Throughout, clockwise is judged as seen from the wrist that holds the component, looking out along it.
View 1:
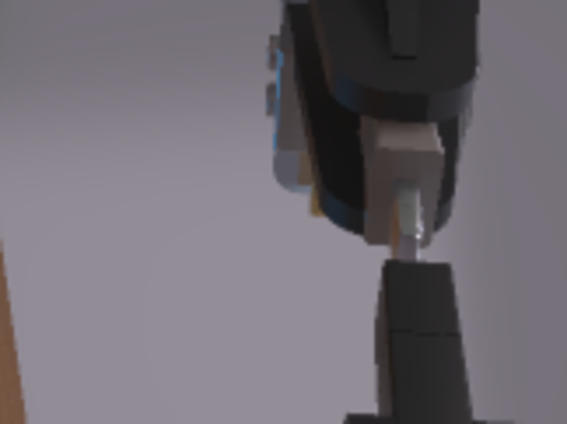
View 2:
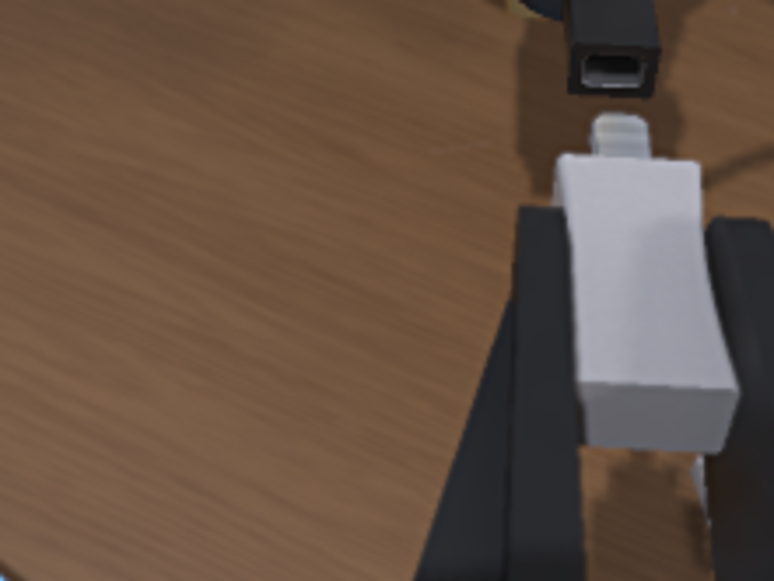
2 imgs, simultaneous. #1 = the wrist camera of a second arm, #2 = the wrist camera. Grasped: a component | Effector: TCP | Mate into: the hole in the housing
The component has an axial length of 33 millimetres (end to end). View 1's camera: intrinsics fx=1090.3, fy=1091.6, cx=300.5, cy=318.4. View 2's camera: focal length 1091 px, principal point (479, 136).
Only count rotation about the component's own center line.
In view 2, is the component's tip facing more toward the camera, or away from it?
away
